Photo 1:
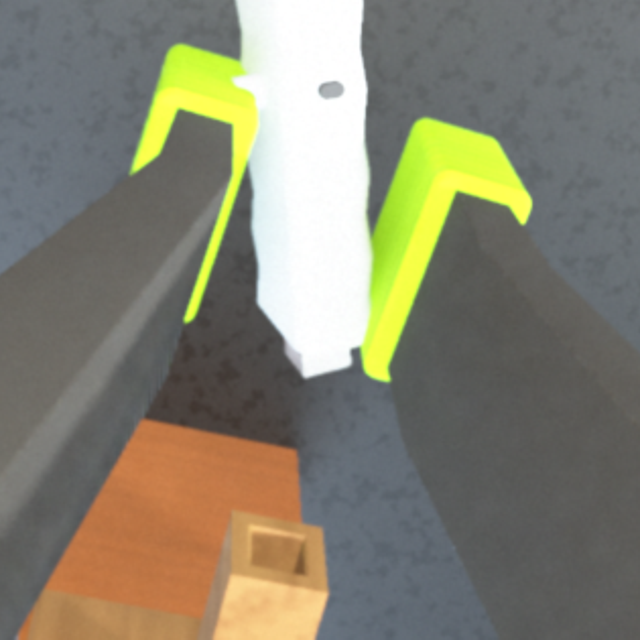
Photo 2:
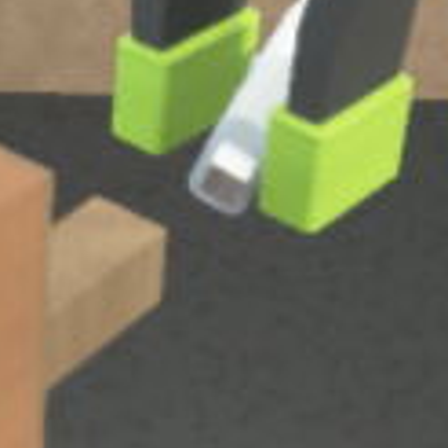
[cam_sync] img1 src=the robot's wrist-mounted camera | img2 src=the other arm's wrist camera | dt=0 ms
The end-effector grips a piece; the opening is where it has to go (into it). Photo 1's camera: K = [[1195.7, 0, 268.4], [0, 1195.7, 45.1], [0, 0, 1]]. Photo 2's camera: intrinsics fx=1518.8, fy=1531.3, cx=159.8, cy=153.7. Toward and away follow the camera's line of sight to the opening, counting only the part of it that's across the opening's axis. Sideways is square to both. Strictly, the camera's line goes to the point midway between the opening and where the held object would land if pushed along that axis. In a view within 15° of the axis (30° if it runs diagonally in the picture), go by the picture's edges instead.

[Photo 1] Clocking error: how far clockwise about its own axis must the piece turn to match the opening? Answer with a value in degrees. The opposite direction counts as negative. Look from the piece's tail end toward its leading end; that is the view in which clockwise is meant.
20
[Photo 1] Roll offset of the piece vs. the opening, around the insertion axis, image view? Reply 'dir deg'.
ccw 20
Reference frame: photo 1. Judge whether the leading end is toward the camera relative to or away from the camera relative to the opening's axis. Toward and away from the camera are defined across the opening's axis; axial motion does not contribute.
away
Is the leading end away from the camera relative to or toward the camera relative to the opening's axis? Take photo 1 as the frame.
away
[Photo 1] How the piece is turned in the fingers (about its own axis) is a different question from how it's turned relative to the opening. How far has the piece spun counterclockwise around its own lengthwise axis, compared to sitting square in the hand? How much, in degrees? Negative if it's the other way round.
20
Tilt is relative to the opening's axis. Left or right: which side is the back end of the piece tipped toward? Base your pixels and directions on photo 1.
Left
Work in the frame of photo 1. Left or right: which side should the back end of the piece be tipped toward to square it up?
Right
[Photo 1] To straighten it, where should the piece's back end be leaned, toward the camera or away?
It should be leaned away from the camera.
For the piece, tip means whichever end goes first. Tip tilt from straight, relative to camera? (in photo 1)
4° away from the camera.
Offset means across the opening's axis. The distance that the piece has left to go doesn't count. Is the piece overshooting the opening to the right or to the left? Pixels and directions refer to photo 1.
left
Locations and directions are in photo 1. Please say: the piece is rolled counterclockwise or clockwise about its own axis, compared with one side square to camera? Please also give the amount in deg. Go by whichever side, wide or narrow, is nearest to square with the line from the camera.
21° counterclockwise
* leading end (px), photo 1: (317, 360)
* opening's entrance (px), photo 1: (278, 550)
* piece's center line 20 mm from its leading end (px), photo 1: (308, 197)
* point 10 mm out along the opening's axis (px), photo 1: (299, 478)
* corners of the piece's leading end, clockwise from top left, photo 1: (285, 354), (330, 343), (350, 366), (304, 378)
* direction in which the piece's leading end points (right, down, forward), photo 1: [0.06, 0.96, 0.27]
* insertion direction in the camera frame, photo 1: [-0.24, 0.94, 0.26]
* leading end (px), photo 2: (221, 185)
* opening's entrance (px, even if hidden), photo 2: (128, 248)
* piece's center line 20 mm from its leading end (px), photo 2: (259, 119)
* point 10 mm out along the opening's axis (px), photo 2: (173, 216)
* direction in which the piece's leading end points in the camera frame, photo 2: [-0.32, 0.49, -0.81]
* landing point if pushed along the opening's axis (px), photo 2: (120, 259)
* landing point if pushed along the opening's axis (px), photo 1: (268, 534)
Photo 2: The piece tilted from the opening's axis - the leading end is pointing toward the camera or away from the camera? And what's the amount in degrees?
11° toward
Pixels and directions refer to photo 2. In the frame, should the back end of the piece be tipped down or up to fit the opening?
down
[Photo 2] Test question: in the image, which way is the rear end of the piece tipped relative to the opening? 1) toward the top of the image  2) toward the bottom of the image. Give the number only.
1
